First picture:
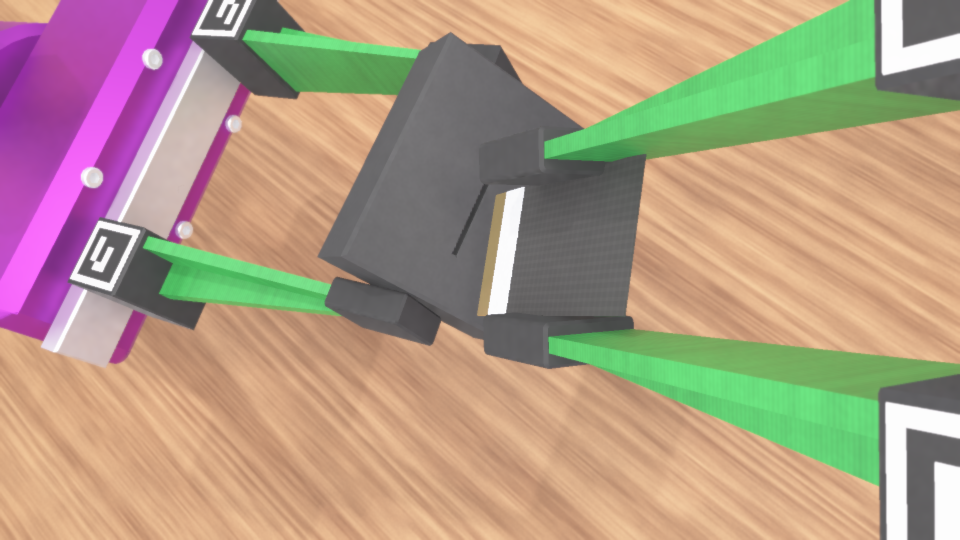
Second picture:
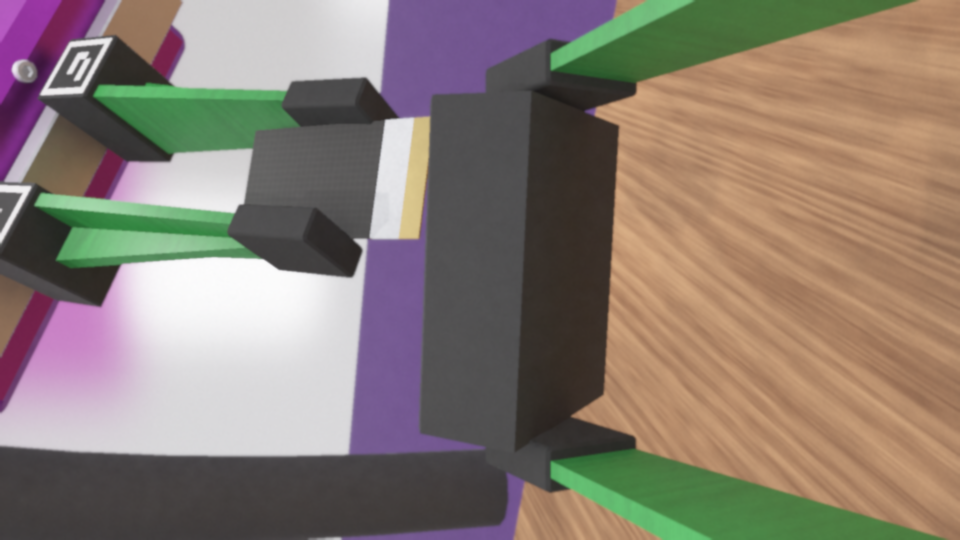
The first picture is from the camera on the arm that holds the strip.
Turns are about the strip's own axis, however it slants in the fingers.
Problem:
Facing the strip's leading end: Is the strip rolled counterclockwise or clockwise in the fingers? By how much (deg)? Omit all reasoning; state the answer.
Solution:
13.7° counterclockwise
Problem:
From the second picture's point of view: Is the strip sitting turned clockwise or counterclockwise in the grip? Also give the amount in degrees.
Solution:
13.7° counterclockwise
